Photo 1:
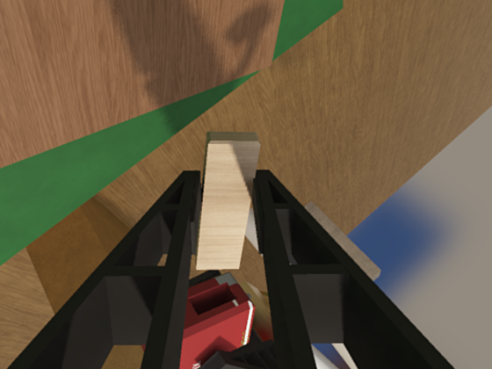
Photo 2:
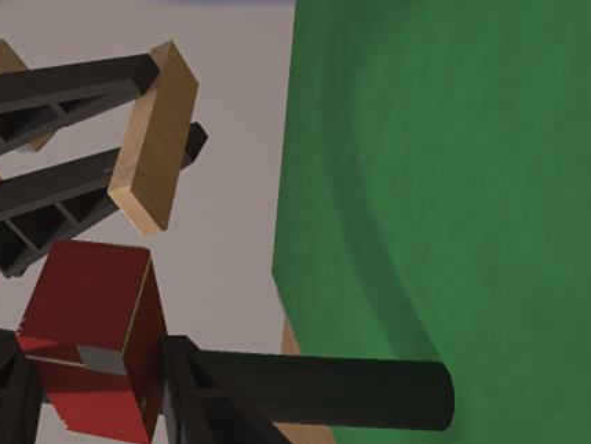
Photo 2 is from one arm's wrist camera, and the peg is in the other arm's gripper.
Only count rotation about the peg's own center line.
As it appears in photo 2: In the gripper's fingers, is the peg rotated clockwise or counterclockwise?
clockwise
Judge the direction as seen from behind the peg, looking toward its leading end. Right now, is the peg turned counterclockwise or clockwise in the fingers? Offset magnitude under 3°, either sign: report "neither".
counterclockwise
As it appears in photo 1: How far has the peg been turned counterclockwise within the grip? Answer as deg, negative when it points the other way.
6
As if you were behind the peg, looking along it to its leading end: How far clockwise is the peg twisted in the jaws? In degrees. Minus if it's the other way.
-6
